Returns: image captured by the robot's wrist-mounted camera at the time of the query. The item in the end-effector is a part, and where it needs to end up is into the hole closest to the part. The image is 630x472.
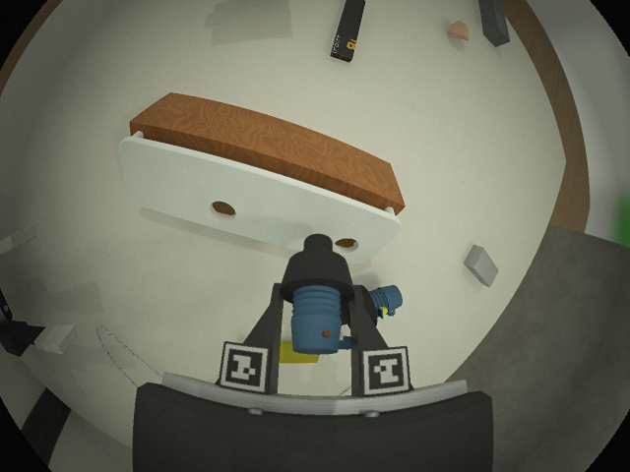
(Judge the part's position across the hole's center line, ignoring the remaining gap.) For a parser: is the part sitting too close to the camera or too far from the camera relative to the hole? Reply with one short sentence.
It is too close to the camera.
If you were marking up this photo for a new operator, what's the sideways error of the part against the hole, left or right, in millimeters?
Left, 14 mm
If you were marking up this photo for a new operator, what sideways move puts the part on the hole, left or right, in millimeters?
Right, 14 mm
